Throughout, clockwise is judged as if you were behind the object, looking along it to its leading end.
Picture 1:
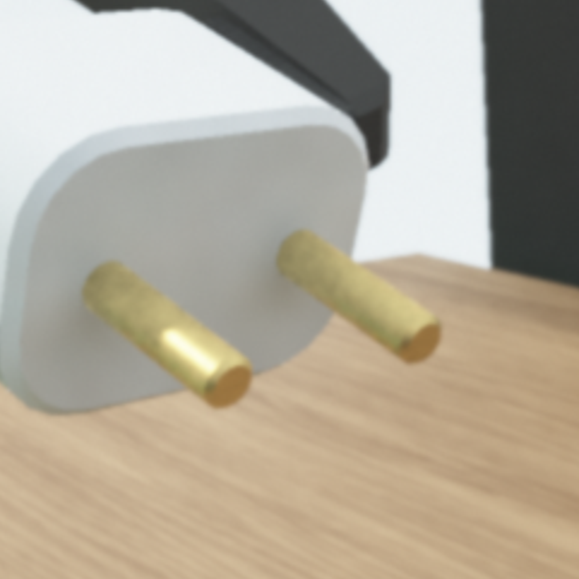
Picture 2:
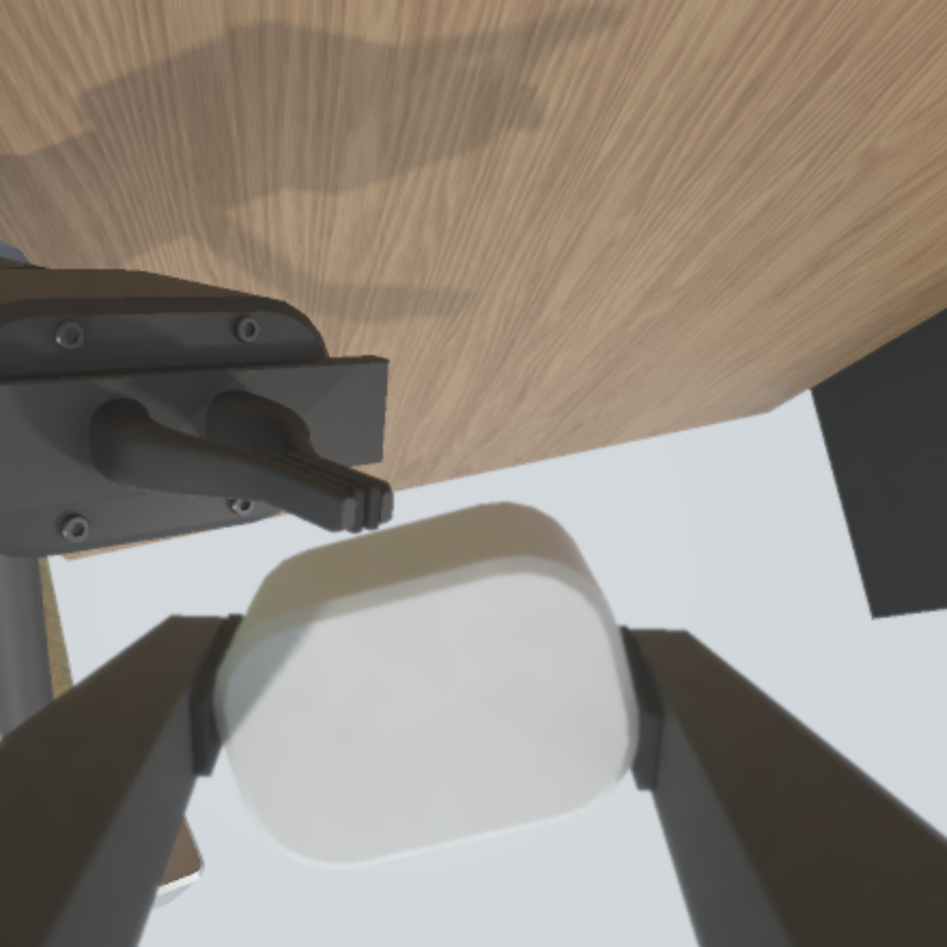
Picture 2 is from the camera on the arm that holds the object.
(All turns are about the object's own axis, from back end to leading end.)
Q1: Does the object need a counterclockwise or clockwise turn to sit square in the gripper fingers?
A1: Clockwise
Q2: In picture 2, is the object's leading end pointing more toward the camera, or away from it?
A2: Away
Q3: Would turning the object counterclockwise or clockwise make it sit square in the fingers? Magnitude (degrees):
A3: Clockwise, 16 deg
